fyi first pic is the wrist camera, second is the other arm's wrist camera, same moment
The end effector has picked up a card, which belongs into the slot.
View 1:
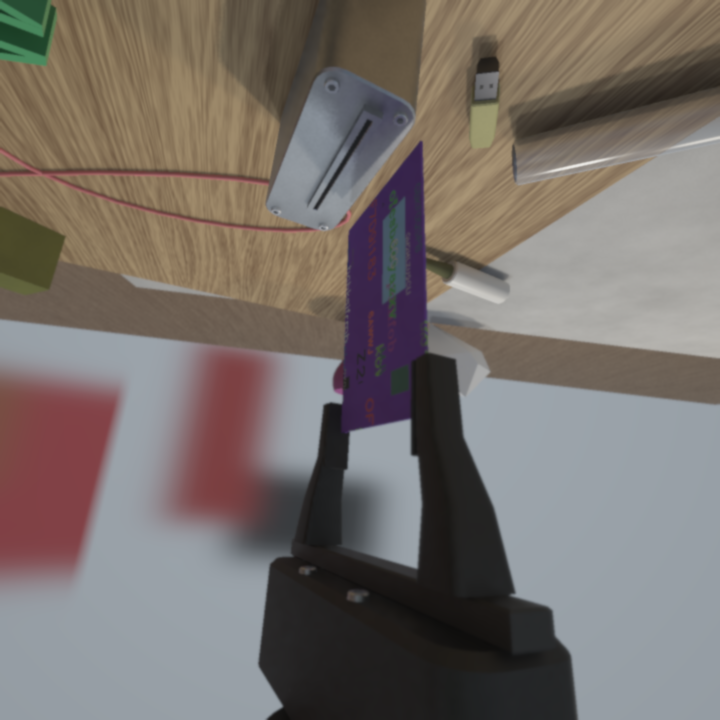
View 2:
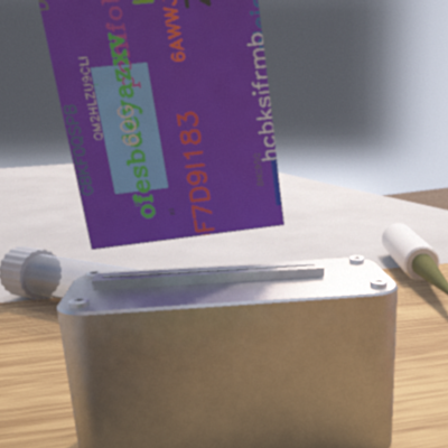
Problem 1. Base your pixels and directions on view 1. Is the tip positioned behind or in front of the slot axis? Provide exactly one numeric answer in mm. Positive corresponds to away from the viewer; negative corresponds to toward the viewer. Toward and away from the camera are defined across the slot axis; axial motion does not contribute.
0.2
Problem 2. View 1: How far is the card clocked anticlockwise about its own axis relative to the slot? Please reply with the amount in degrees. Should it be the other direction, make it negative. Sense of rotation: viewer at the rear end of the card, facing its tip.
-1
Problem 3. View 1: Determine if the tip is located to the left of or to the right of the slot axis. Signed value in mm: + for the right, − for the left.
16.3
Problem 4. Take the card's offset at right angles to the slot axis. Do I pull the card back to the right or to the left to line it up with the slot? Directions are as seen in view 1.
left
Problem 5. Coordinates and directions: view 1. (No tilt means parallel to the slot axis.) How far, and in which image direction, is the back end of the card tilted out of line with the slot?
5° to the right
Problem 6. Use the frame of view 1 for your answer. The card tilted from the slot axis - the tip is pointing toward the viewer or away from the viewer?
away
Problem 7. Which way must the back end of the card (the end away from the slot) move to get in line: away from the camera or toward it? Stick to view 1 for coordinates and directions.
Away from the camera
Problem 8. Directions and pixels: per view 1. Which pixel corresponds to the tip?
[379, 192]
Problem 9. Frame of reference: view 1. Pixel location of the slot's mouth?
[337, 172]
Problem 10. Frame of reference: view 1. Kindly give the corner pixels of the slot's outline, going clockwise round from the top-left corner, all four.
[366, 120], [371, 123], [317, 209], [313, 208]
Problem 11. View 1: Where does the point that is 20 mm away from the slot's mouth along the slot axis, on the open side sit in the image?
[331, 220]
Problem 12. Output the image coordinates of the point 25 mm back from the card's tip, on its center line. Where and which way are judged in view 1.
[379, 252]
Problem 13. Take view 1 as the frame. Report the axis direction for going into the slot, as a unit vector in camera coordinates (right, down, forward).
[0.11, -0.97, 0.23]
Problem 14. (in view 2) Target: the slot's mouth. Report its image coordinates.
[211, 270]
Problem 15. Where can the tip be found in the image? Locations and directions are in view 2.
[189, 237]
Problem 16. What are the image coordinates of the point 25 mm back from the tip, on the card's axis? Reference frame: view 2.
[174, 146]
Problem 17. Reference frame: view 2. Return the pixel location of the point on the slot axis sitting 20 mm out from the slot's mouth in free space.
[206, 194]
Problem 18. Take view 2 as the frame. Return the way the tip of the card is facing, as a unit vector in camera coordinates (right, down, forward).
[0.10, 0.95, 0.29]
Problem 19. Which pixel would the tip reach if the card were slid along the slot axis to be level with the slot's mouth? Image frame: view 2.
[191, 256]
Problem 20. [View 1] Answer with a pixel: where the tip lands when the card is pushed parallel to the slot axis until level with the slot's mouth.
[381, 179]
